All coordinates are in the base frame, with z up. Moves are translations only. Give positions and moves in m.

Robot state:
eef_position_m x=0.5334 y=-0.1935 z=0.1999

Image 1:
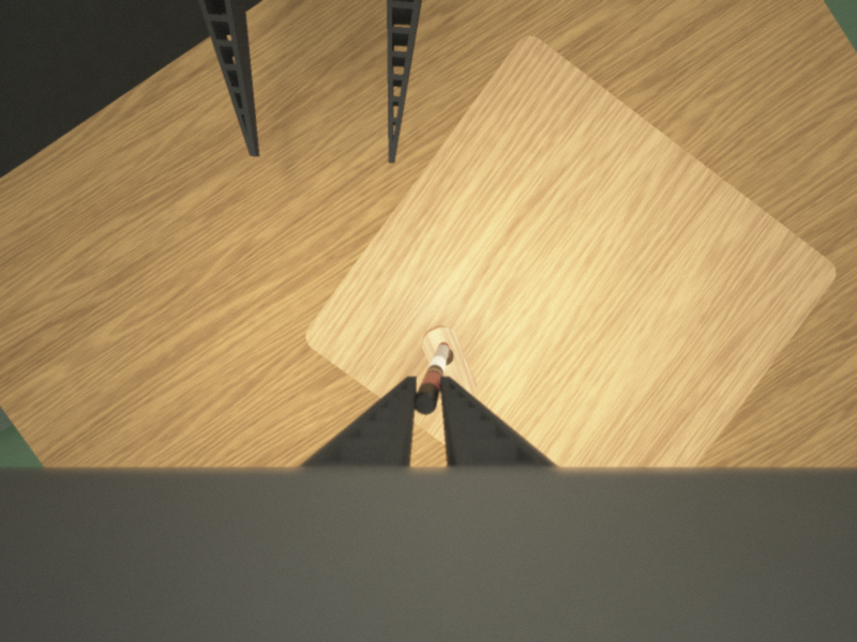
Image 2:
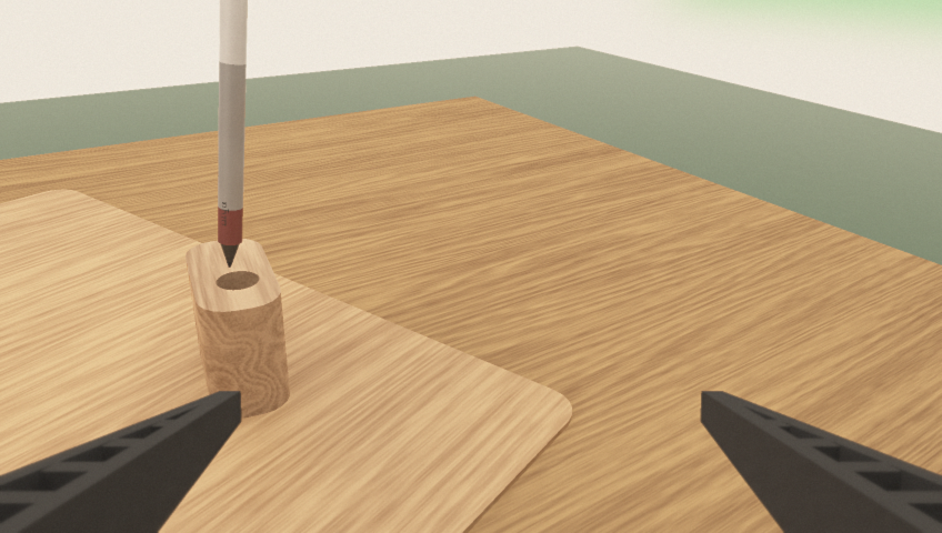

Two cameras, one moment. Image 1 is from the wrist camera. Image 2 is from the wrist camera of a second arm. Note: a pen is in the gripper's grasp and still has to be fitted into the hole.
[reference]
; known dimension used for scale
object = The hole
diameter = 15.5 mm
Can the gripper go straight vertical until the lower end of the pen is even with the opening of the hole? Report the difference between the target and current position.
x=0.0000 y=0.0000 z=-0.0103
